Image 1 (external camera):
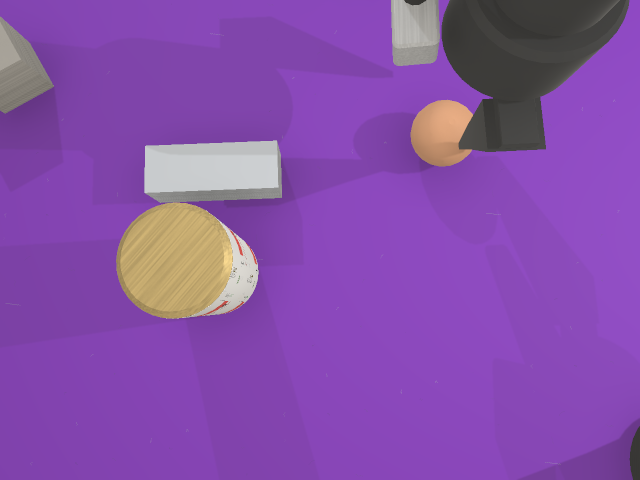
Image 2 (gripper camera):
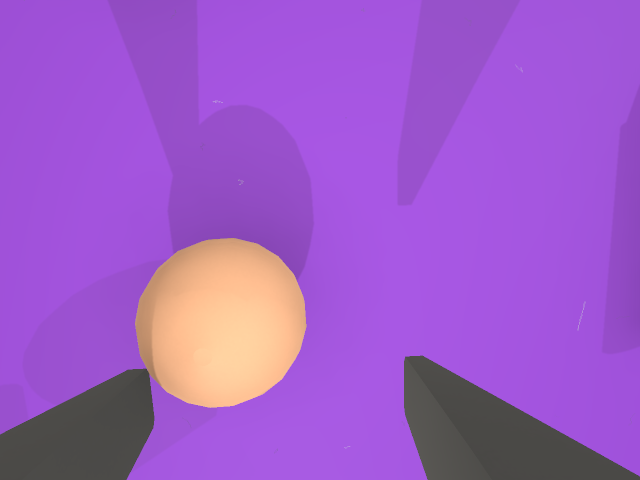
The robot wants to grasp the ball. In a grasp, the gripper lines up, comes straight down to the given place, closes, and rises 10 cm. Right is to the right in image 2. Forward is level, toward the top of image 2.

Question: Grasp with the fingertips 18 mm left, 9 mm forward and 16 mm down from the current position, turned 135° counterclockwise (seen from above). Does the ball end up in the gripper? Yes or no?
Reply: Yes
